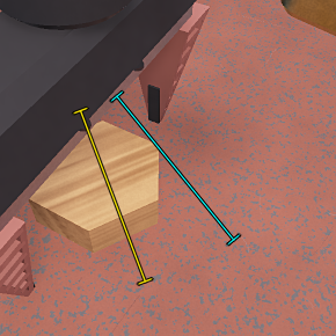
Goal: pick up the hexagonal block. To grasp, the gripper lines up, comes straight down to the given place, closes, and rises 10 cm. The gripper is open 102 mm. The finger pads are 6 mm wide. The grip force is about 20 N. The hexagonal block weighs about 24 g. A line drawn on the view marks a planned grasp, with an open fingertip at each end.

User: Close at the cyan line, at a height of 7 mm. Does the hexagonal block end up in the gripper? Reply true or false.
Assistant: false
